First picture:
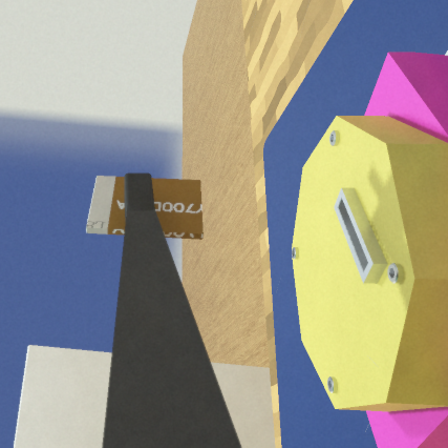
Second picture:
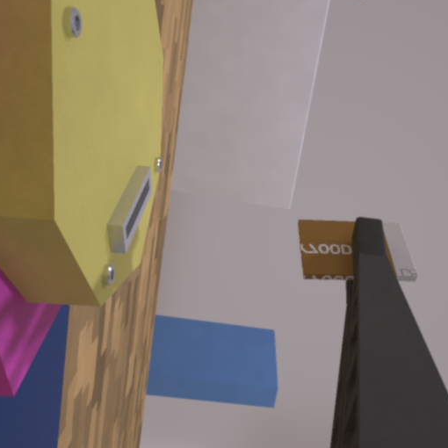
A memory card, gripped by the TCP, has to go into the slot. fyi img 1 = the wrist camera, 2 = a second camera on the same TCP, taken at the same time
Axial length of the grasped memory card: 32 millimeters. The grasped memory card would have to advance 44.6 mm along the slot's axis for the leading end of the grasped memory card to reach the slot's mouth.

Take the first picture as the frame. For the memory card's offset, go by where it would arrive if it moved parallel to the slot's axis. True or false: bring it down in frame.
True
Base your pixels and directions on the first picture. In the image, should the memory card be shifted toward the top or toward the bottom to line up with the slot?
Toward the bottom
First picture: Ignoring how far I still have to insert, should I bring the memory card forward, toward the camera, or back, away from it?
I should bring it back.
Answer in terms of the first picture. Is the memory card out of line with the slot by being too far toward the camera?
Yes
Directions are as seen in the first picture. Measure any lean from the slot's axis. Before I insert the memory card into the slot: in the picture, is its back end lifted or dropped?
Lifted
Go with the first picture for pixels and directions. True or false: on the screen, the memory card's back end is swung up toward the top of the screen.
True
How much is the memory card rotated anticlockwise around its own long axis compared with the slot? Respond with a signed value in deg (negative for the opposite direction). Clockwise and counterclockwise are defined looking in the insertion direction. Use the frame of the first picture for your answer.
3.8
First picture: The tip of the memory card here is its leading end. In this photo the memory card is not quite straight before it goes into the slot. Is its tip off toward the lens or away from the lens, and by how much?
Toward the lens, 2.8°
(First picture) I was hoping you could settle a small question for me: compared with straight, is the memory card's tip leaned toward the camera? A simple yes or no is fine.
Yes
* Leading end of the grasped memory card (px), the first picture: [201, 208]
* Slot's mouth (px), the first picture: [351, 232]
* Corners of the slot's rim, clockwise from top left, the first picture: [341, 197], [367, 262], [363, 271], [337, 207]
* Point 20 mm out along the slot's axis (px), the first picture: [282, 231]
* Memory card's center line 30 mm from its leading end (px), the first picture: [98, 203]
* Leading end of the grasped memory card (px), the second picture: [300, 247]
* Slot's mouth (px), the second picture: [138, 207]
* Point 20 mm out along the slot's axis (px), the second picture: [214, 213]
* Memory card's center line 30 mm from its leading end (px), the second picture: [401, 250]
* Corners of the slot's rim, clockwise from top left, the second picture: [149, 177], [150, 189], [127, 241], [125, 228]
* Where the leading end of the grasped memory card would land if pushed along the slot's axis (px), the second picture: [141, 235]
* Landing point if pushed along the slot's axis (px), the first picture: [361, 211]
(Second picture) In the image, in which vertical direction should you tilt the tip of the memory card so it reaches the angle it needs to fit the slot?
Up
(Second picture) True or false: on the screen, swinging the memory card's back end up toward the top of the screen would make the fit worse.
True
